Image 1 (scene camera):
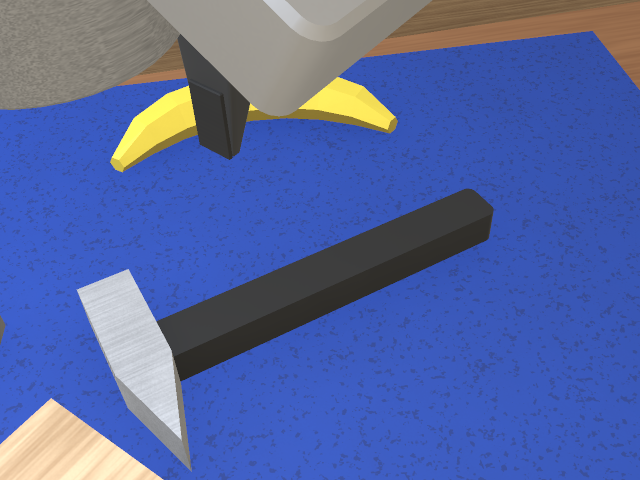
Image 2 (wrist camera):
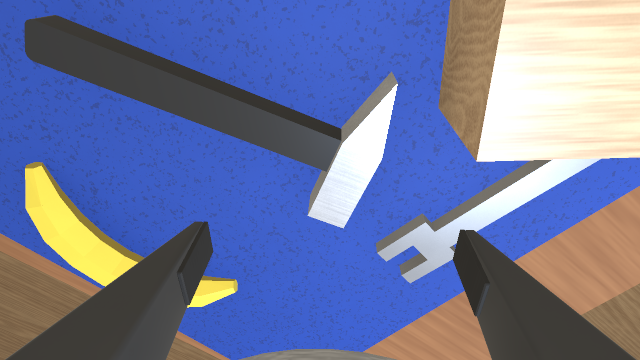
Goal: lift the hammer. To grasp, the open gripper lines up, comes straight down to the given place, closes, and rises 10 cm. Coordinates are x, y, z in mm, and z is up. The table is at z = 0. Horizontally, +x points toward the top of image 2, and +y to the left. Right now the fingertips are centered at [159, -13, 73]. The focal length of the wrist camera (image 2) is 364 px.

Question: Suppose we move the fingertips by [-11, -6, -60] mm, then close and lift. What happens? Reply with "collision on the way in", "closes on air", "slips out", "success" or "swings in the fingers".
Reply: success

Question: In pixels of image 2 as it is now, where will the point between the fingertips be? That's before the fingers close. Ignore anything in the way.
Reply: [343, 190]
